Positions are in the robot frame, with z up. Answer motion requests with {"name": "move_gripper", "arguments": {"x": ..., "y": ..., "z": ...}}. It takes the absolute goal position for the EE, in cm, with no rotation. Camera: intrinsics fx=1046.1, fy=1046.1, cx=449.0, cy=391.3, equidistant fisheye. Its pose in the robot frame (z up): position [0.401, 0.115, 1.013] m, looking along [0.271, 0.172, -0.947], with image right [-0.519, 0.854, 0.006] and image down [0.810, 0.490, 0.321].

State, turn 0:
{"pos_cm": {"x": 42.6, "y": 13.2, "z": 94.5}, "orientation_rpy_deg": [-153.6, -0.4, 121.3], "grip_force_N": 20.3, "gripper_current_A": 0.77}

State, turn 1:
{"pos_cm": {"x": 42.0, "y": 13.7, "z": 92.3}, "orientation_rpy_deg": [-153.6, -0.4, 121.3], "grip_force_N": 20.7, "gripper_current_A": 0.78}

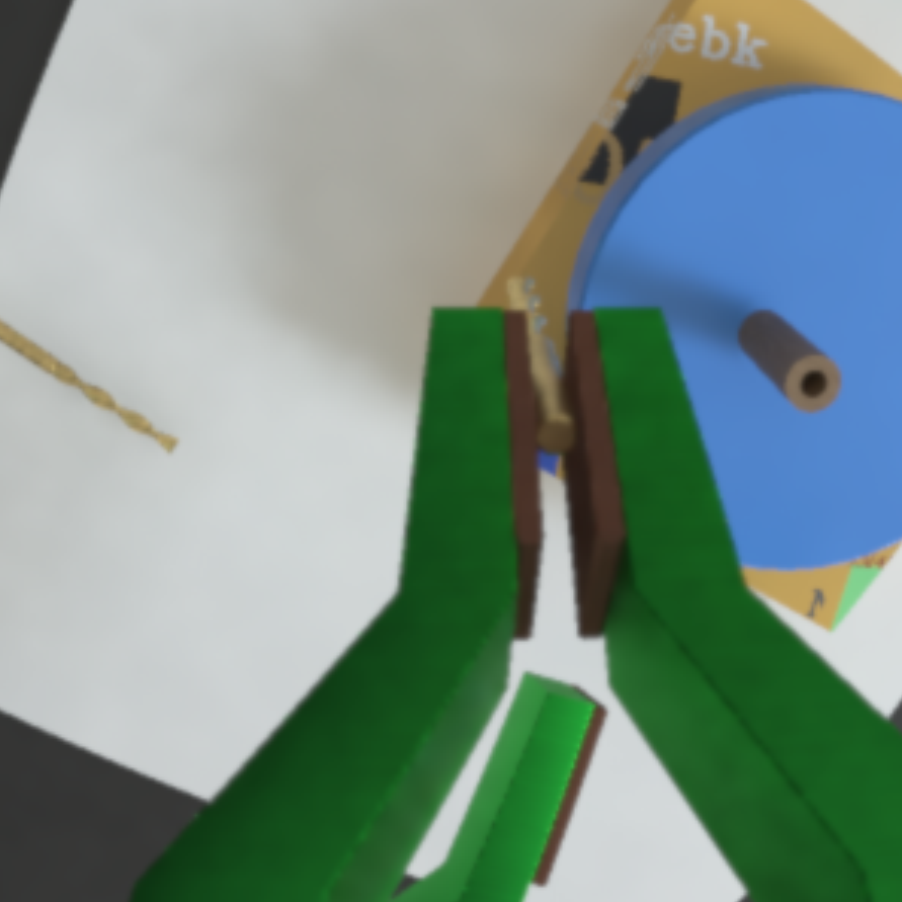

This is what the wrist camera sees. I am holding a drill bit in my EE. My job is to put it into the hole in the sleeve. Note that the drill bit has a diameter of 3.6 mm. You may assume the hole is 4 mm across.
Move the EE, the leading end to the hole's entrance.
{"name": "move_gripper", "arguments": {"x": 41.1, "y": 17.9, "z": 92.1}}
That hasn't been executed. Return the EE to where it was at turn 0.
{"name": "move_gripper", "arguments": {"x": 42.6, "y": 13.2, "z": 94.5}}
